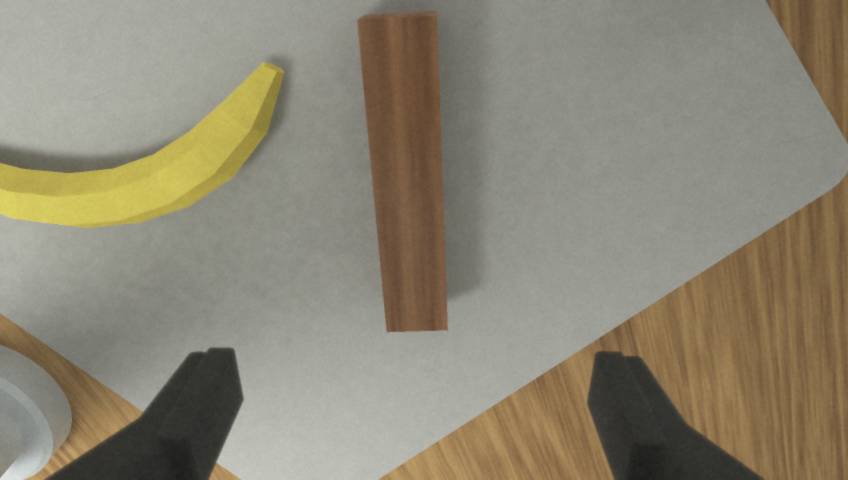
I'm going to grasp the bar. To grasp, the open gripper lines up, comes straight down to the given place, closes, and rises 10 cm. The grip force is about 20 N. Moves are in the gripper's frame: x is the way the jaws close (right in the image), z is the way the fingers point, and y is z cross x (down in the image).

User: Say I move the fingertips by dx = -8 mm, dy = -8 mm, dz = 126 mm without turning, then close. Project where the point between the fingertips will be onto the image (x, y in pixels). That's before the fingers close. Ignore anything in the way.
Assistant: (404, 162)

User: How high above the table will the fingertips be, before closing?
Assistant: 15 mm

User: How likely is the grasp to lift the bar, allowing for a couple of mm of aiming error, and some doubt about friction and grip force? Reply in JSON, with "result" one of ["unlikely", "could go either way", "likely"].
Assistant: {"result": "likely"}
